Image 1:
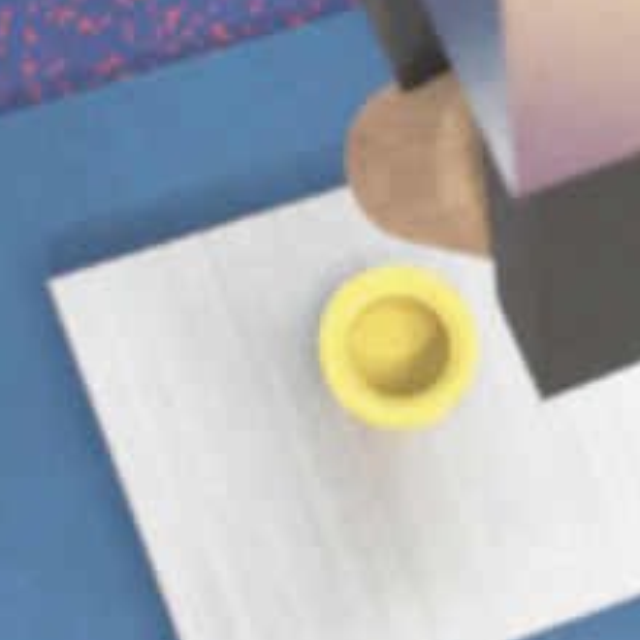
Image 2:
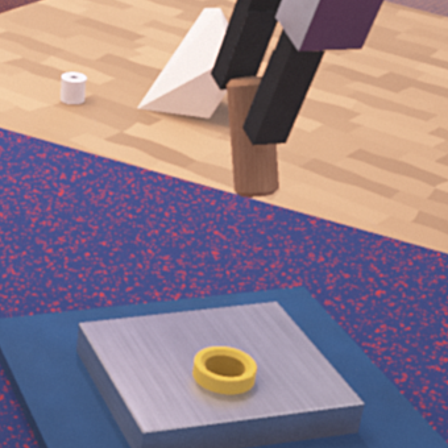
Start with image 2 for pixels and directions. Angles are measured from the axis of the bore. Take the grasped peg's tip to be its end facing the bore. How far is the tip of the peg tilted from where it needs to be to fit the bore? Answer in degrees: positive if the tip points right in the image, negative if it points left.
+13°
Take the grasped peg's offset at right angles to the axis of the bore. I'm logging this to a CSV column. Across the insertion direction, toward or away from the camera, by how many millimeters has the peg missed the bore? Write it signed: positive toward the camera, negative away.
3
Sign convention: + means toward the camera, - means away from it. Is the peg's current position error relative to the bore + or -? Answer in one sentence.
The error is +.
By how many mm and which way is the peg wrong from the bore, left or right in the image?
2 mm right
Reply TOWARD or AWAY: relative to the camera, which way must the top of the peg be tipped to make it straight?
TOWARD
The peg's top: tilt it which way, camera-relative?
Toward the camera.
